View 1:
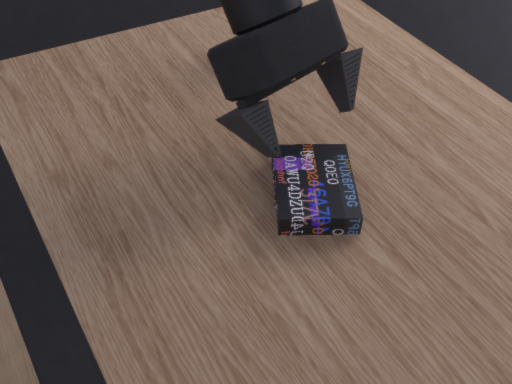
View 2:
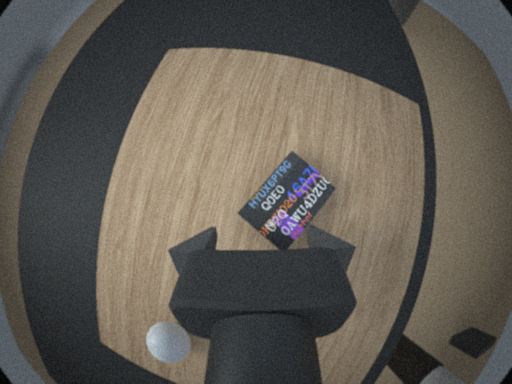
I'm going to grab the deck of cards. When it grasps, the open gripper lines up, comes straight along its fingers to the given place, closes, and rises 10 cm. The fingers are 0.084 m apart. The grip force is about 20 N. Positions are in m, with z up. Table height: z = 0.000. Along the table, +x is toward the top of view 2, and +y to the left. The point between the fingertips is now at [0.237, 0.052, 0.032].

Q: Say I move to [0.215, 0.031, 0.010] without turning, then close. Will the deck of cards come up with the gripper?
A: No
